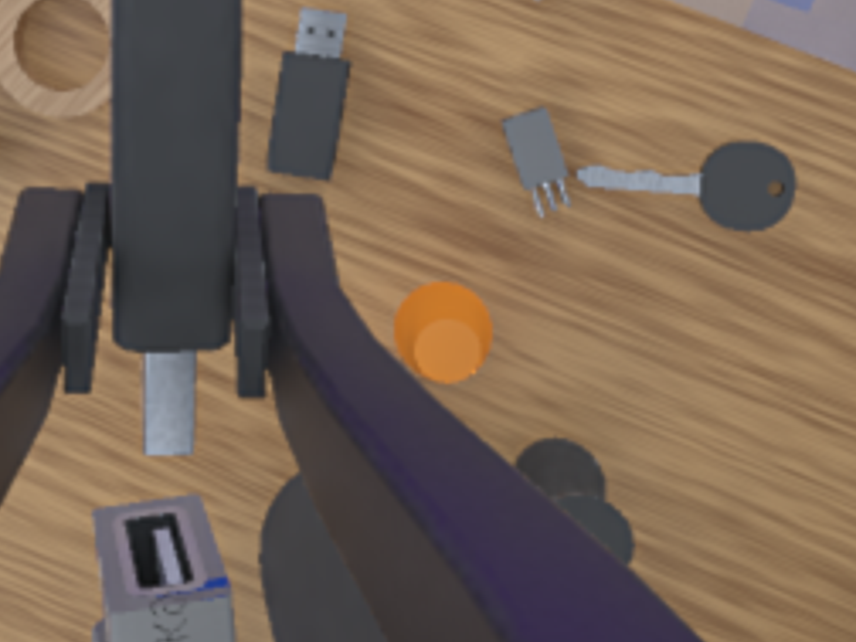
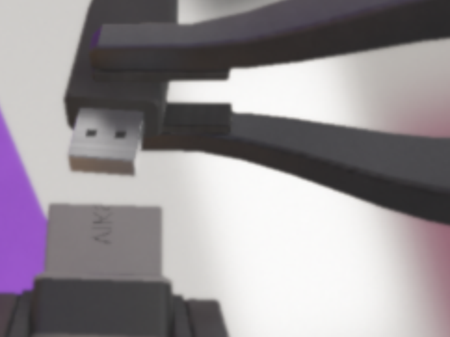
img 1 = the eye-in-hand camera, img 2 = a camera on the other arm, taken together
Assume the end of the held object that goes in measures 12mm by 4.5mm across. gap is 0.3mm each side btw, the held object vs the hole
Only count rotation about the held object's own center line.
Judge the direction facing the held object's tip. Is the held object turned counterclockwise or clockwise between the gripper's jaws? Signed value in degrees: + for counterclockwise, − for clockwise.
-4
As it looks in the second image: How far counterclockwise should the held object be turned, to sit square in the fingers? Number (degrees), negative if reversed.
4
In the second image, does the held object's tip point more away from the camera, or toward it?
toward
